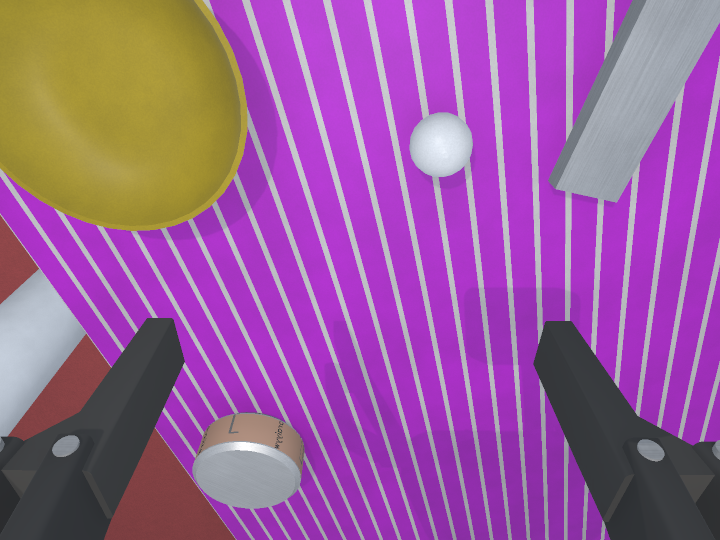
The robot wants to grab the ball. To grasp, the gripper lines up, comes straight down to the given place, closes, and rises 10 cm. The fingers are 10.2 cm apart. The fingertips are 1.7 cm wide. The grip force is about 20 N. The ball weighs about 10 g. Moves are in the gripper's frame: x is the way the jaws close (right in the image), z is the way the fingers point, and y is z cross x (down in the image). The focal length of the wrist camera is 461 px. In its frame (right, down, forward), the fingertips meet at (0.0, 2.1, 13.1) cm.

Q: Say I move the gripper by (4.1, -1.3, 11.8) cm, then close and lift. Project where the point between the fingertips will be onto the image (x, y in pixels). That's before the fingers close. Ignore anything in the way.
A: (444, 157)

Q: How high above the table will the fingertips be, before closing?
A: 3.2 cm

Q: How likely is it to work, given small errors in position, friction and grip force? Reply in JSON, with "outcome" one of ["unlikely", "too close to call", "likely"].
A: {"outcome": "unlikely"}
